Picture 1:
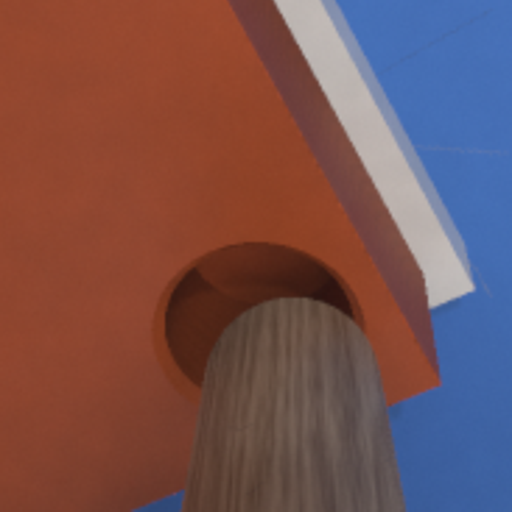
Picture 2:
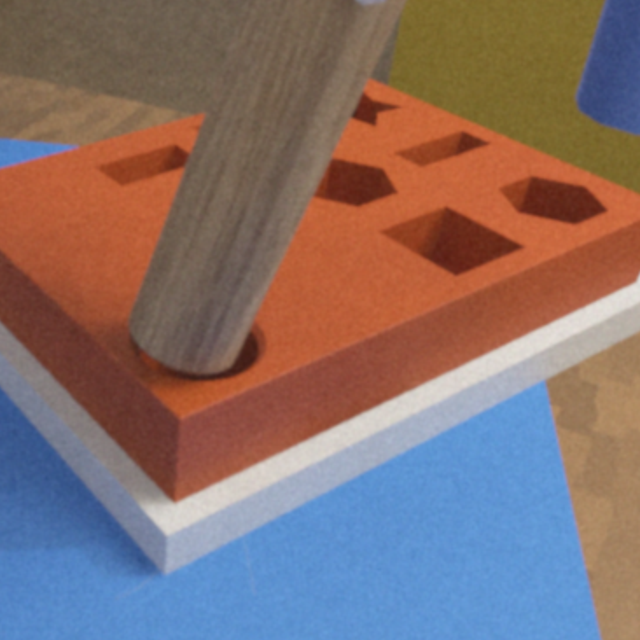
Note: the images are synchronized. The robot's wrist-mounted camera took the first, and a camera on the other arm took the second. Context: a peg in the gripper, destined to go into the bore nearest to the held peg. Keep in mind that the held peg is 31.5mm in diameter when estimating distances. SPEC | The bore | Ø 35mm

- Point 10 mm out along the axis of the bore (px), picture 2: [200, 309]
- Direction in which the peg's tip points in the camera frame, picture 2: [-0.28, 0.76, 0.59]
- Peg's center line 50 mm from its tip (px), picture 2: [247, 183]
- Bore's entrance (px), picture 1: [258, 335]
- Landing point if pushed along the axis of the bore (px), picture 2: [179, 353]
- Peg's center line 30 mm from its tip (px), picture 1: [293, 480]
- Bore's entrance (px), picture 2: [197, 338]
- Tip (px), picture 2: [180, 341]

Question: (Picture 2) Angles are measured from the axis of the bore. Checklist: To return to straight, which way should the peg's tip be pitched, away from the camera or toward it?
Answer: The tip should be pitched 2° away from the camera.

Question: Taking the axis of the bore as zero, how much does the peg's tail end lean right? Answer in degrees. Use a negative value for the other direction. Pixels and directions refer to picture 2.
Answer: 16

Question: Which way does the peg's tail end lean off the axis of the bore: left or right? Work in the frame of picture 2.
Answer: Right
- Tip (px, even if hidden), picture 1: [292, 381]
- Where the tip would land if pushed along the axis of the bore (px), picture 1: [293, 365]

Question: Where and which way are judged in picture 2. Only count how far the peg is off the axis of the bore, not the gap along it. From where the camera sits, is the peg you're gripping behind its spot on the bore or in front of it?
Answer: In front
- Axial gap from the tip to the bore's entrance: 4.0 mm
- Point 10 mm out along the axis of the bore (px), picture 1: [255, 377]

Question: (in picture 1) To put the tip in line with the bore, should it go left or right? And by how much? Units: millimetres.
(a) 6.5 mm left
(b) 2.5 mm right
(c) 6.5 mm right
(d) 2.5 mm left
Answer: a

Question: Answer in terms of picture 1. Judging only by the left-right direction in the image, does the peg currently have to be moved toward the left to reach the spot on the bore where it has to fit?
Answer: Yes

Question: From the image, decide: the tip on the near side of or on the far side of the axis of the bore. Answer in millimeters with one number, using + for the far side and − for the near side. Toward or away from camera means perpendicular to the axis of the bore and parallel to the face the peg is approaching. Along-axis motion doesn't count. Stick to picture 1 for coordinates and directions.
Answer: 6.0
